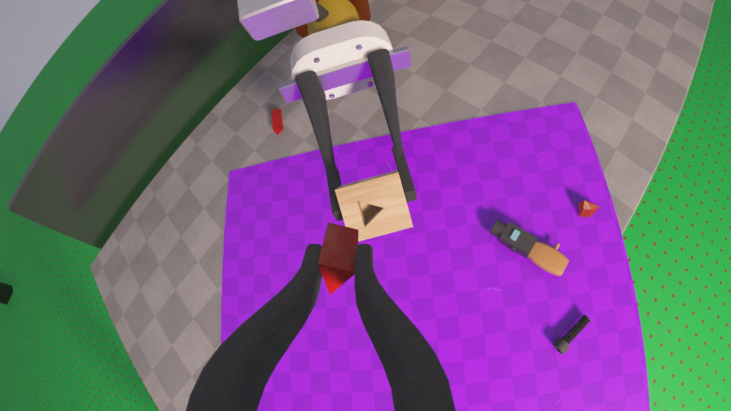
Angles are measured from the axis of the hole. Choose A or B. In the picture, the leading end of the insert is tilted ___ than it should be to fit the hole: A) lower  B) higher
B
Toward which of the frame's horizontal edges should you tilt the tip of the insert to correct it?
Toward the bottom edge
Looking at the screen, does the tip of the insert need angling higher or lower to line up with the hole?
Lower
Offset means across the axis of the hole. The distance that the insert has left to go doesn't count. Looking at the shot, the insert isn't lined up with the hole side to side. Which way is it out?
Left
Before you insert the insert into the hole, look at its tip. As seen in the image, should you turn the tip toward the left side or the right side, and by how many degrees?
The right side, 3 degrees
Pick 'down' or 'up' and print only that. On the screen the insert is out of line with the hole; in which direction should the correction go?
up
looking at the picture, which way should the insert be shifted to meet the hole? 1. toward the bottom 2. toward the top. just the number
2
